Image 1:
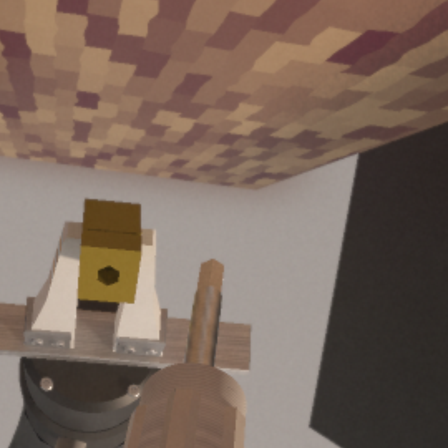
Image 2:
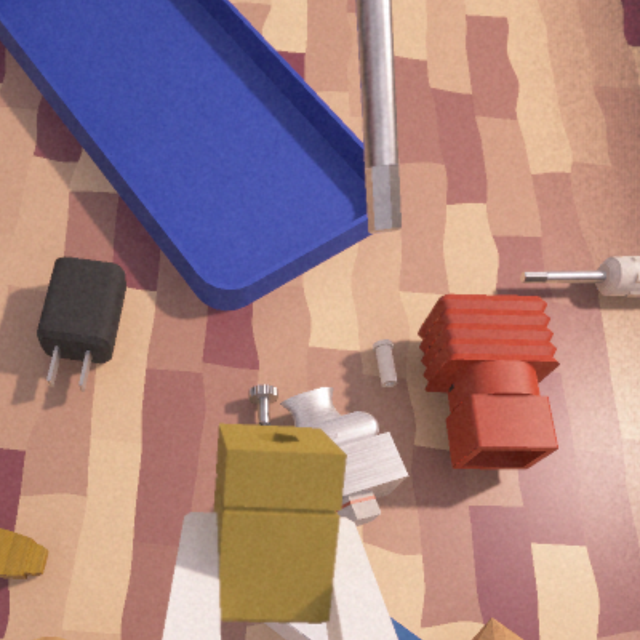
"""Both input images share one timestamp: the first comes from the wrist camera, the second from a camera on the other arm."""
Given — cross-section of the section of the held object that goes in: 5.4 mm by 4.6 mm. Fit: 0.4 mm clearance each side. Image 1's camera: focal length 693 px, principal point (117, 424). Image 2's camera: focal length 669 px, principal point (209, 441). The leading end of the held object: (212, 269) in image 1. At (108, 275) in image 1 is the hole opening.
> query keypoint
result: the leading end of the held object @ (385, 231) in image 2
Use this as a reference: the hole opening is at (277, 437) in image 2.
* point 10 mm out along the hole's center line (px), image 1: (107, 299)
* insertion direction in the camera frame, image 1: [0.01, -0.73, 0.68]
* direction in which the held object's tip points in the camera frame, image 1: [0.17, -0.70, 0.69]
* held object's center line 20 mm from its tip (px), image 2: (378, 100)
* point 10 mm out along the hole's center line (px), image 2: (283, 364)
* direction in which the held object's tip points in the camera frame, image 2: [0.11, 0.97, 0.22]
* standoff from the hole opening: 30.0 mm
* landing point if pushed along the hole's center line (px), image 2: (365, 410)
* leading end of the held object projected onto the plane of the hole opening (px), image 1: (201, 194)
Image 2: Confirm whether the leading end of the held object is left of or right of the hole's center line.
right
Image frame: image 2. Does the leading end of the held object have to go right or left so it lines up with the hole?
left
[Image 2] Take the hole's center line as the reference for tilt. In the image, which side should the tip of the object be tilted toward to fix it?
Left
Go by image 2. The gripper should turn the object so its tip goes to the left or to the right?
So the tip goes to the left.
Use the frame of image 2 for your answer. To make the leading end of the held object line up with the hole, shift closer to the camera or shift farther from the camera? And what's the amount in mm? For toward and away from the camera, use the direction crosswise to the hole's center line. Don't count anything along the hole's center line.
28.6 mm closer
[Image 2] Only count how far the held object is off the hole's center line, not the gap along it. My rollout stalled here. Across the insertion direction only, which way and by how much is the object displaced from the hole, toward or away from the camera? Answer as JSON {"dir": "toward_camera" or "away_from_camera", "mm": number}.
{"dir": "away_from_camera", "mm": 28.6}
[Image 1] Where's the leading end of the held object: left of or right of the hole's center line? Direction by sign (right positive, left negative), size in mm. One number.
23.3
